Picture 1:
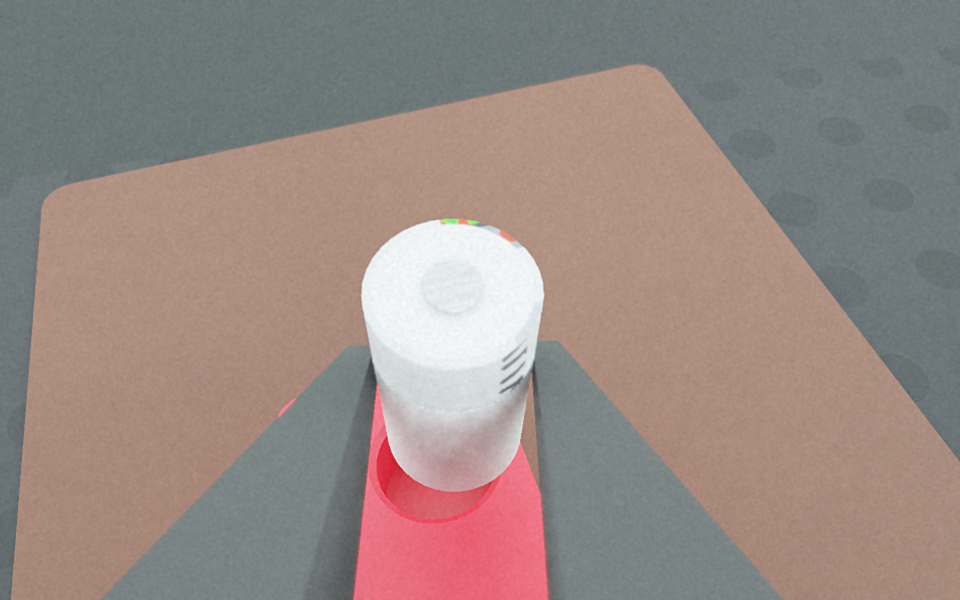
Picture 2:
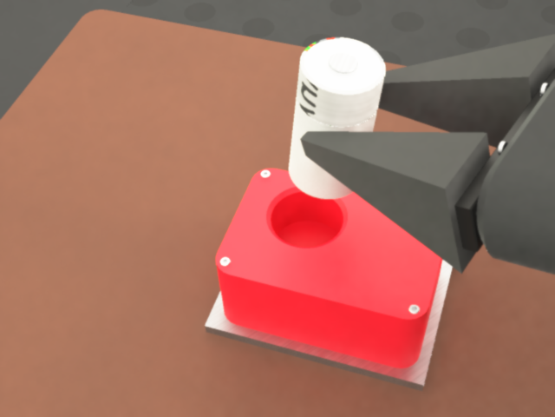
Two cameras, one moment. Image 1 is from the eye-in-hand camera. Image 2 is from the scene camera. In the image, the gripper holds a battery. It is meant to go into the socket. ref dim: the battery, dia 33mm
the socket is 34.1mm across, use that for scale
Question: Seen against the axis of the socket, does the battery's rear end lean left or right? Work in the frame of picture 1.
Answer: right

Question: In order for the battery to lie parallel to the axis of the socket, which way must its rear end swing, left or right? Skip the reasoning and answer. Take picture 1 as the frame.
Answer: left

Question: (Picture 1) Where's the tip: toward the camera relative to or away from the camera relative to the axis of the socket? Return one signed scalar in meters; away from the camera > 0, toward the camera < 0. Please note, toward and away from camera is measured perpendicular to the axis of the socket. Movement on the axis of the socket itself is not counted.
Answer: -0.0068

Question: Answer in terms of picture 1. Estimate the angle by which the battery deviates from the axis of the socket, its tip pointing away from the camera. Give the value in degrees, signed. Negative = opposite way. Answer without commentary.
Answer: 5

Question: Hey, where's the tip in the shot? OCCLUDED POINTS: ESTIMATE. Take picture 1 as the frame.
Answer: (454,427)

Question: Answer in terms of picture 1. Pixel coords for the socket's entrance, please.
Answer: (435,458)

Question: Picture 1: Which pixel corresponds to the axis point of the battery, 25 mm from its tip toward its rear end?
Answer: (454,380)

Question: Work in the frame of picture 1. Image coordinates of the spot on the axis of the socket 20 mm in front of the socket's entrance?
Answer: (430,423)

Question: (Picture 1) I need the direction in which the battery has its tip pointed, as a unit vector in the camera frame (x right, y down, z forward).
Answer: [-0.02, 0.55, 0.83]

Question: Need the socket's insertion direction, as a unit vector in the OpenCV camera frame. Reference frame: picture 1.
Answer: [0.03, 0.62, 0.78]

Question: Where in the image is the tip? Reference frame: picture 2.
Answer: (326,171)

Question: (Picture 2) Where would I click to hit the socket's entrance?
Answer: (306,215)

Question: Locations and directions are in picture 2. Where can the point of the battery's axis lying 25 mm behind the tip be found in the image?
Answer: (332,130)

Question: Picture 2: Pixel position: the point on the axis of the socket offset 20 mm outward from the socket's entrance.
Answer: (306,187)

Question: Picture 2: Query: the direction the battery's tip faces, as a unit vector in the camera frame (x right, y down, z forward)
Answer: [-0.06, 0.64, 0.76]

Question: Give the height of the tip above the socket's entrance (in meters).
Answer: 0.0278

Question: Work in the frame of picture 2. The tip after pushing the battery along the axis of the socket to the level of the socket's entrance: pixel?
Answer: (325,211)

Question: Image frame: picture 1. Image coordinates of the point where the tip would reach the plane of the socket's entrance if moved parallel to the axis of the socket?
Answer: (460,477)

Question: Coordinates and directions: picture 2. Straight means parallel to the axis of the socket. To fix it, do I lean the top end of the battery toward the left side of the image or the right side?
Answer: Left side

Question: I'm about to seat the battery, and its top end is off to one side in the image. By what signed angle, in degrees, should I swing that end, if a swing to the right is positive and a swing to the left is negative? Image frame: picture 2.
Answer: -6°

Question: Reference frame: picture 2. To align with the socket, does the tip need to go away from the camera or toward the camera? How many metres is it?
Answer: 0.0024 m toward

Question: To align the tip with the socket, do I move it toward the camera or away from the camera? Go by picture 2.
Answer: toward

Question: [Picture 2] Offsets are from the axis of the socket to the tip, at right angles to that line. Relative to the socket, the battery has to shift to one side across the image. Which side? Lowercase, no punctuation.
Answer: left

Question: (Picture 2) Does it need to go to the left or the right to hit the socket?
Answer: left
